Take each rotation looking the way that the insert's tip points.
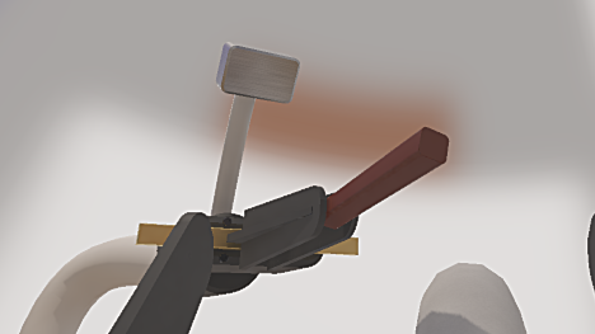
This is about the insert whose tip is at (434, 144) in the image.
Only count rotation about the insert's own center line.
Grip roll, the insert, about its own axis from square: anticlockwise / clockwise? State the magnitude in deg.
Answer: anticlockwise, 14°
